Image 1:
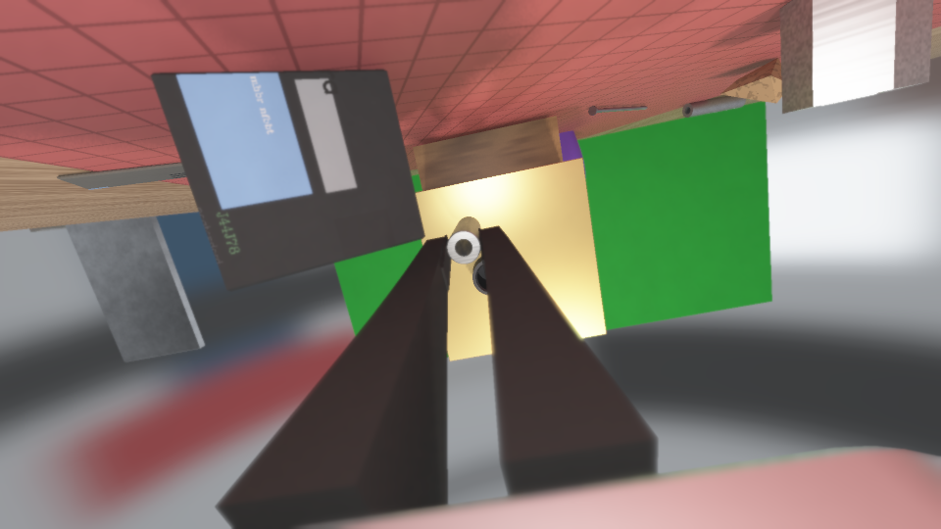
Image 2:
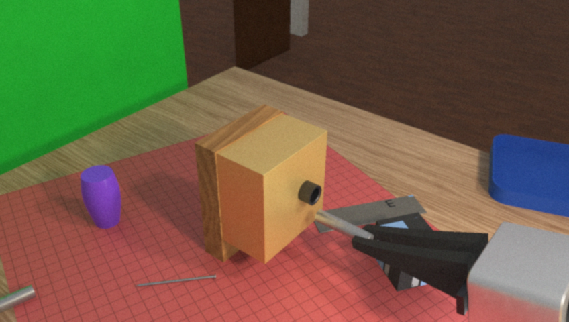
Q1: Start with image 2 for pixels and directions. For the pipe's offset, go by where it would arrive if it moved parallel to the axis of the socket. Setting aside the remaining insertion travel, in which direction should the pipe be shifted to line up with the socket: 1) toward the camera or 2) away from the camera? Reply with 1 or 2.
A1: 1
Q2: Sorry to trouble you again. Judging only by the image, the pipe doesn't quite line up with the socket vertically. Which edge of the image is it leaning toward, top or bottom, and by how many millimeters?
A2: Bottom, 15 mm
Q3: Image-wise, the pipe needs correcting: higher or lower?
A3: Higher
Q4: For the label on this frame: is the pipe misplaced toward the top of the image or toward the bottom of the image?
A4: Bottom
